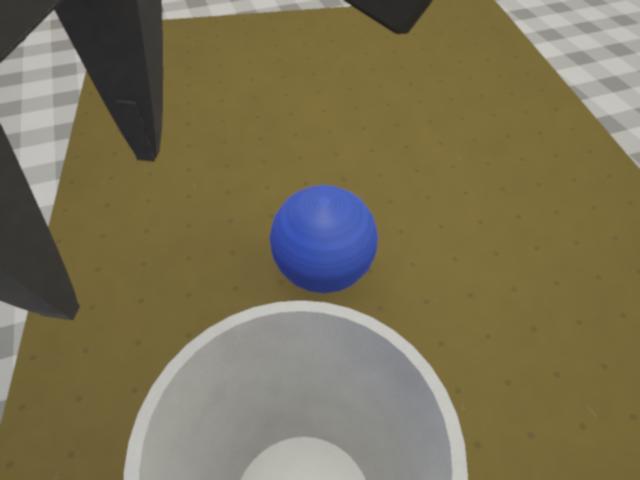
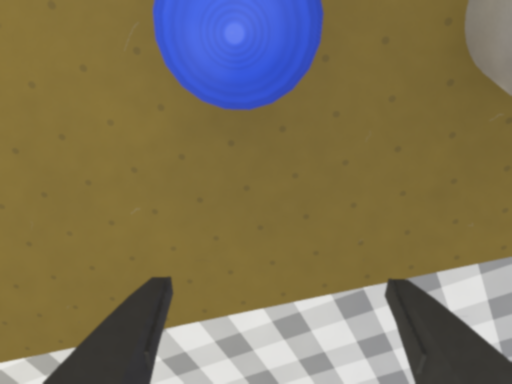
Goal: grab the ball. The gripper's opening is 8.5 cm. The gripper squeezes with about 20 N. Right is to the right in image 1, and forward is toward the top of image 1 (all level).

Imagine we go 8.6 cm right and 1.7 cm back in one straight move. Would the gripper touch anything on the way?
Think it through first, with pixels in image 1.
Path of the gripper's tip: (112, 224) to (304, 255)
Height above the table: 3.9 cm to 3.9 cm
After 6.0 cm, a finger hits the cup at (218, 324).
Answer: Yes.
